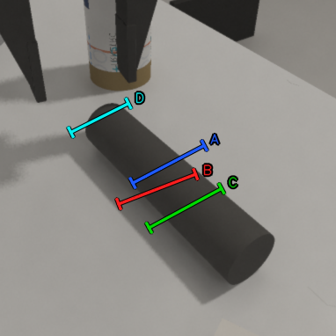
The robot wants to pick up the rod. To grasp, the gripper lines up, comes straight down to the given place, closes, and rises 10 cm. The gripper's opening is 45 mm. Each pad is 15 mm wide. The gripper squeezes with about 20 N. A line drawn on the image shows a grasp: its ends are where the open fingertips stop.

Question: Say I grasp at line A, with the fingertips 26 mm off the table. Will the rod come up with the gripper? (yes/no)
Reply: no
